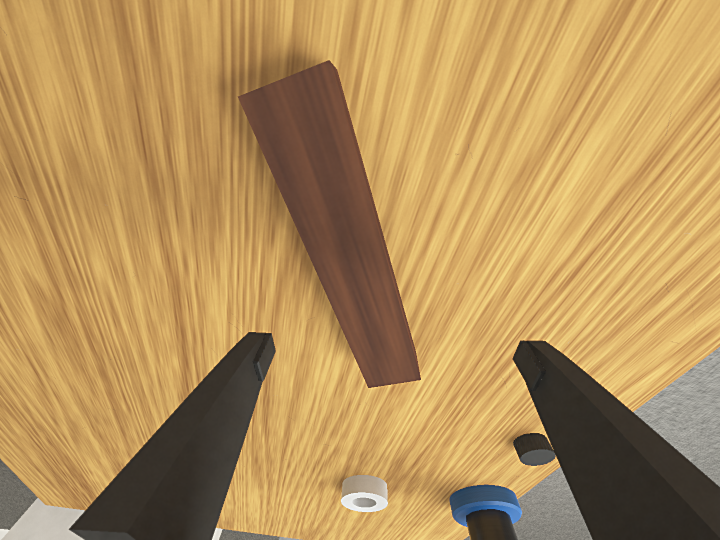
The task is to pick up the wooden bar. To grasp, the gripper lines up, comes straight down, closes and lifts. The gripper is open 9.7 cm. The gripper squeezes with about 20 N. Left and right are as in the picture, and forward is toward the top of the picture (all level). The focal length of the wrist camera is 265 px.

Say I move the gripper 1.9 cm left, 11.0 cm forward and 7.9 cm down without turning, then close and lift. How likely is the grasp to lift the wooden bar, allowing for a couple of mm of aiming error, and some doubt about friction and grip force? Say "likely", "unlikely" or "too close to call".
unlikely

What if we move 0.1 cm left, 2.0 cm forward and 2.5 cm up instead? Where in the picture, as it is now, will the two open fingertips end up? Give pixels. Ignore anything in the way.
(232, 355) and (575, 366)

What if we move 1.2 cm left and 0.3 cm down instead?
(249, 335) and (483, 342)

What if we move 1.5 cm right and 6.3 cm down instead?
(330, 265) and (491, 269)

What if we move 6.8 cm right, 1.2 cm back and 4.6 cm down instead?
(421, 300) and (595, 304)
